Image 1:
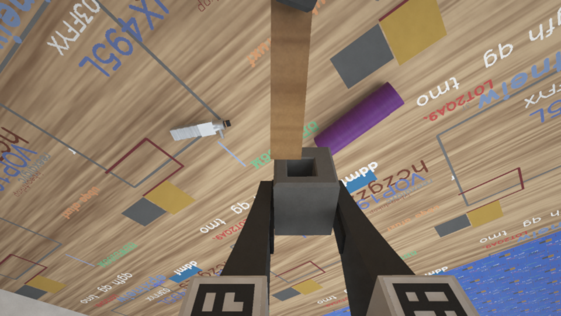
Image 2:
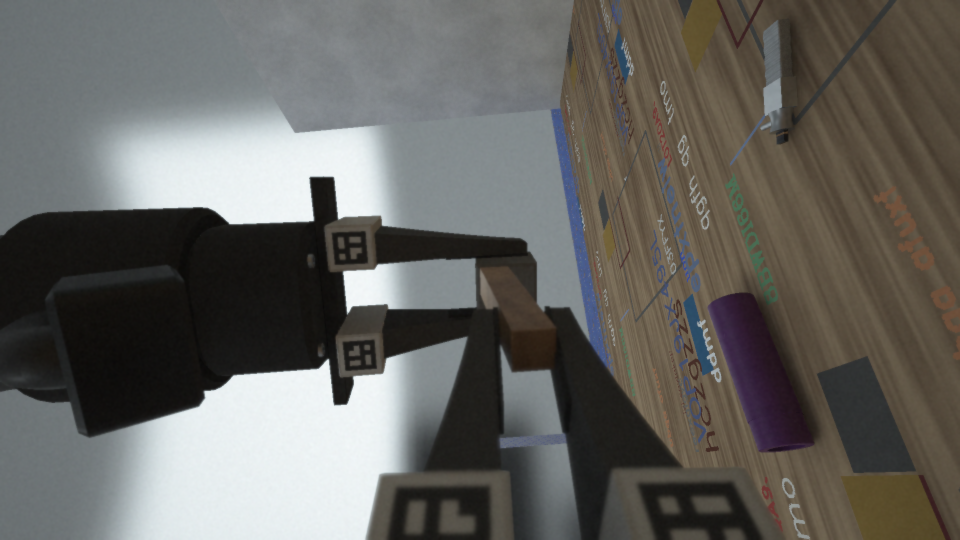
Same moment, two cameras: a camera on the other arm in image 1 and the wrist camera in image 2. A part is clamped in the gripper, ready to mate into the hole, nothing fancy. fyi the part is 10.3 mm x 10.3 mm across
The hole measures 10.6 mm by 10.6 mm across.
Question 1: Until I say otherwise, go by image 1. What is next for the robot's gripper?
Tilt the part's back end 7° toward the camera, pivoting on its leading end. Move the part 5.9 mm right and 3.6 mm away from the camera. Then push it straight in.
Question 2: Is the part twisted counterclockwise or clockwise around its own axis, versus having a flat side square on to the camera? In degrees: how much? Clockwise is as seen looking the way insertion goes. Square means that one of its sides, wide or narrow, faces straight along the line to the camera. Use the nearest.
2° counterclockwise
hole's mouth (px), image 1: (301, 166)
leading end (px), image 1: (285, 152)
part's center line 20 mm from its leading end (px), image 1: (287, 96)
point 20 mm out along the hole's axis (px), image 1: (303, 119)
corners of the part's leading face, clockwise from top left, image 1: (271, 145), (299, 145), (301, 160), (270, 159)
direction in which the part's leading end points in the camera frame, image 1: [-0.02, 0.84, 0.53]
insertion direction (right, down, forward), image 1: [0.01, 0.78, 0.63]
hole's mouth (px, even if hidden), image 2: (502, 290)
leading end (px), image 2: (494, 280)
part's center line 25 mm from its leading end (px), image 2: (505, 299)
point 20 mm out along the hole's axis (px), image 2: (504, 304)
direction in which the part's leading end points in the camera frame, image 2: [-0.11, -0.24, 0.96]
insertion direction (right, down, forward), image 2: [0.01, -0.22, 0.98]
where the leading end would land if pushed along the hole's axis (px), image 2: (493, 275)
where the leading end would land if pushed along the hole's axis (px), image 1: (285, 171)
